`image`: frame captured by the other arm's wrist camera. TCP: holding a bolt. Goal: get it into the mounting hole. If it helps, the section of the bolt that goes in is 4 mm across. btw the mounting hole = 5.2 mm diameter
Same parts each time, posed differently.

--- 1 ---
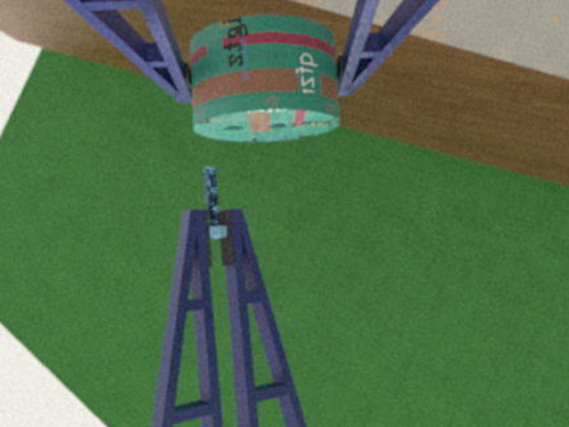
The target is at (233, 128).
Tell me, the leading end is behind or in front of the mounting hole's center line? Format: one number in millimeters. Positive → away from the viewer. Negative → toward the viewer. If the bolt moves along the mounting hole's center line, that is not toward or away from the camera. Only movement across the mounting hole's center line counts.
0.7

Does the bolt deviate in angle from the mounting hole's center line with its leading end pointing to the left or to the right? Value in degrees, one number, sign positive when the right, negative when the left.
-2

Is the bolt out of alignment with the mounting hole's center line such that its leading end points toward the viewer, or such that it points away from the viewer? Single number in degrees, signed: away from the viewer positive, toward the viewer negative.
1

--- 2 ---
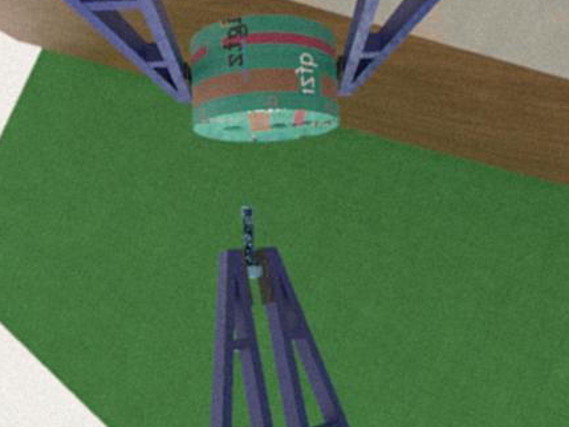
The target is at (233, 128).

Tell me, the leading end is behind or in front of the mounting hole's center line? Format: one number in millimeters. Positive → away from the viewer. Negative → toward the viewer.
2.0

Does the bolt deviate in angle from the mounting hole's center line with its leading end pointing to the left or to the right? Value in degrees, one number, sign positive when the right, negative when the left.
0

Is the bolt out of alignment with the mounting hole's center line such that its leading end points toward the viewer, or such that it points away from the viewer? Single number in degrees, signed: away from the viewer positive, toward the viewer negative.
0
